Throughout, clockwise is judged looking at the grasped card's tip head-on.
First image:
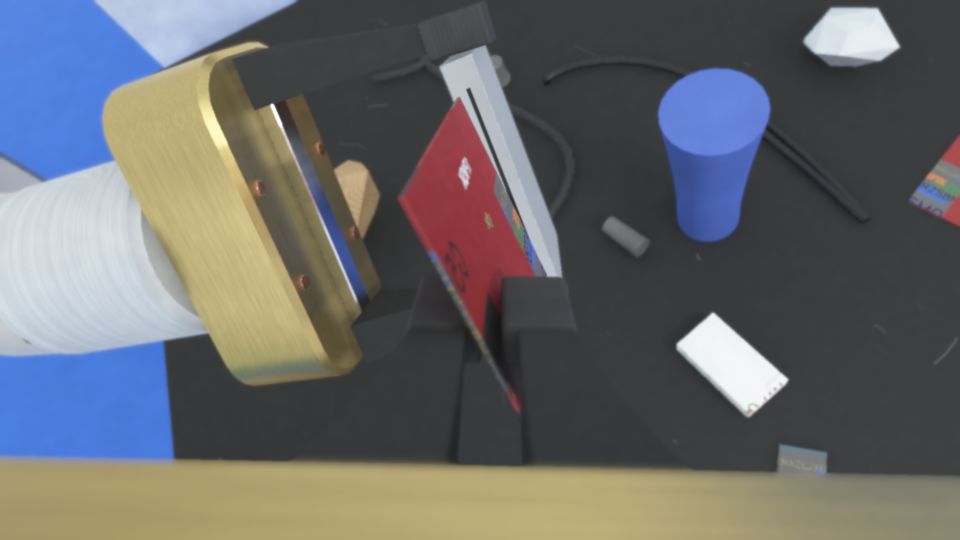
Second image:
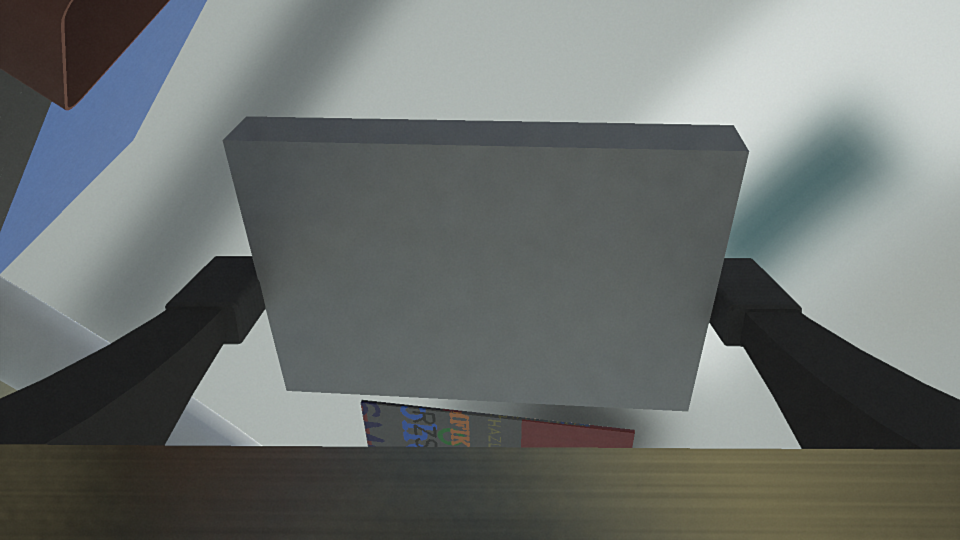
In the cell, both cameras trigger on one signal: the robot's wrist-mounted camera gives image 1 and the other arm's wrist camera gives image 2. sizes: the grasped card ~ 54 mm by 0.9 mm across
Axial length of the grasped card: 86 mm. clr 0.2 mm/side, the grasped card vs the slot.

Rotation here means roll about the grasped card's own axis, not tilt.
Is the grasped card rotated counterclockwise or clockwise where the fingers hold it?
clockwise
